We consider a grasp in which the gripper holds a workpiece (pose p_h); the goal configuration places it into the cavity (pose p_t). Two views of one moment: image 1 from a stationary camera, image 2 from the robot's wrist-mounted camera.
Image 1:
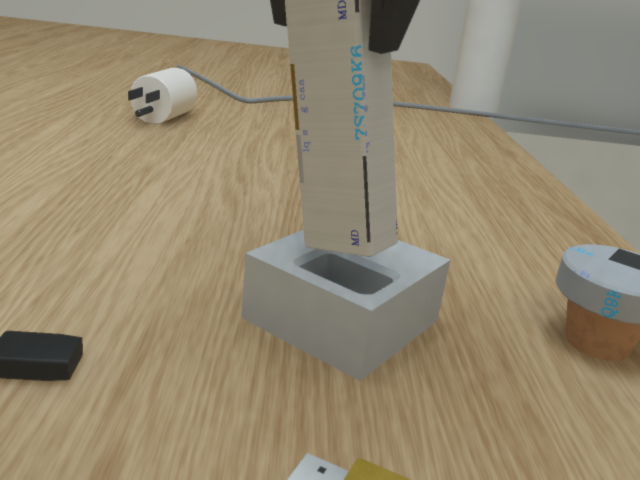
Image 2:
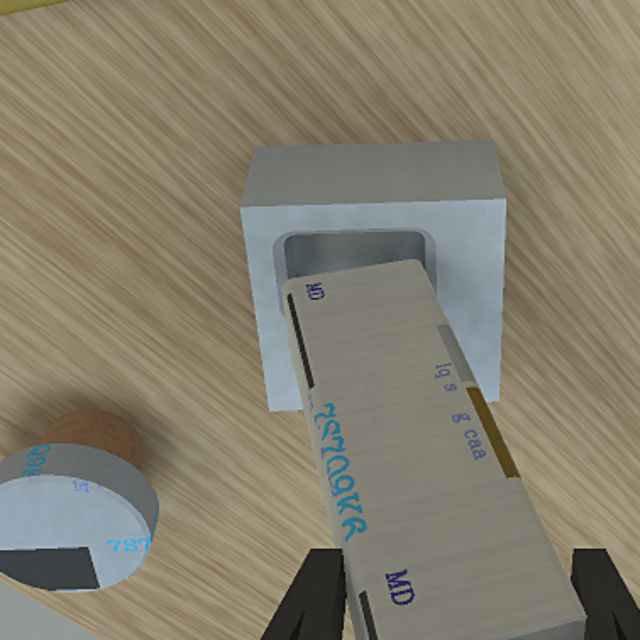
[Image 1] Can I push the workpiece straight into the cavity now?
Not yet. Tilt the workpiece's rear end 11 degrees right and 7 degrees to the near side, pivoting on its tip. Then push it straight in.
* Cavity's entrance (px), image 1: (346, 268)
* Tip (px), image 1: (351, 244)
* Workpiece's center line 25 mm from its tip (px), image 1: (346, 168)
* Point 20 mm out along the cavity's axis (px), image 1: (354, 212)
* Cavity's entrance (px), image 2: (356, 277)
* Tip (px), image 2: (355, 305)
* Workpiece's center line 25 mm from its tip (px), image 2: (383, 389)
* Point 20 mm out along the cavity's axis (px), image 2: (353, 340)
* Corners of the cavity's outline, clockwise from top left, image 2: (281, 240), (425, 235), (427, 312), (290, 317)
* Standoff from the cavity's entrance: 8.5 mm
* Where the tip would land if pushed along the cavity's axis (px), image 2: (356, 279)
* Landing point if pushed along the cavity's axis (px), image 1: (347, 268)
